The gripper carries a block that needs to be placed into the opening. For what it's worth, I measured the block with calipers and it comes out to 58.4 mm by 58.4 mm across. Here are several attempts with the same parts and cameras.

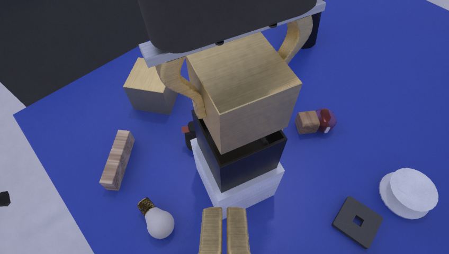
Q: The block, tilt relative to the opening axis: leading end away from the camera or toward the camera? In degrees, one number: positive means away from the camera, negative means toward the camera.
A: 0

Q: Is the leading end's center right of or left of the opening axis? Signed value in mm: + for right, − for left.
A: 0.0

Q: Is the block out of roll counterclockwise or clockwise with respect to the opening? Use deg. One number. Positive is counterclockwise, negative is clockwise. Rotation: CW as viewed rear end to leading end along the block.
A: 0

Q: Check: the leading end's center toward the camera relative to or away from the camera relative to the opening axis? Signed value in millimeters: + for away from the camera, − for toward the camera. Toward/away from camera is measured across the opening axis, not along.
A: 0.0

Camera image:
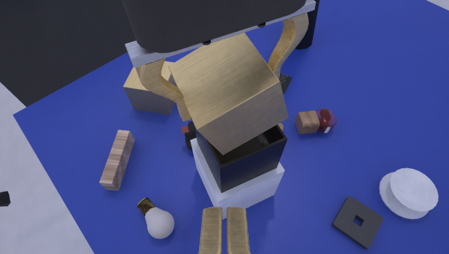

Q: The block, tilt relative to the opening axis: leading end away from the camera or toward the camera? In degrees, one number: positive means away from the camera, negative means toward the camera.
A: 10

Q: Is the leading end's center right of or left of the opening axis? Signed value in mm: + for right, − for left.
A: 0.8

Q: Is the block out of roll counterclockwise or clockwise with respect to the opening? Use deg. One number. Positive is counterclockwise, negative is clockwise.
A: -1

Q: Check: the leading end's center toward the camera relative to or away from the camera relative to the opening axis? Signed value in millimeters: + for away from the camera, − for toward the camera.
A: 2.4

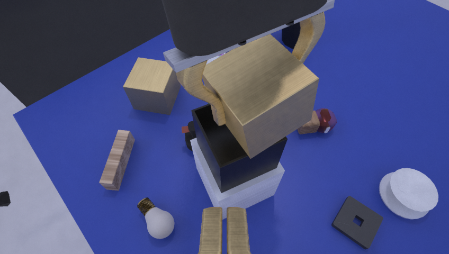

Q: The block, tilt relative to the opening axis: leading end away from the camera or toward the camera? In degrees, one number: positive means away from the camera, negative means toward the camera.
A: 4

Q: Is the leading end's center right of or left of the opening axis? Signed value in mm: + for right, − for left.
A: 18.3

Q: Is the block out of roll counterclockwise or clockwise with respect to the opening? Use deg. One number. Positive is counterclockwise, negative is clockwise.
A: 6

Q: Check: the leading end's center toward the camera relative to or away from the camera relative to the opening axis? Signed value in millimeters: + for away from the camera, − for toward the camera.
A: 3.7
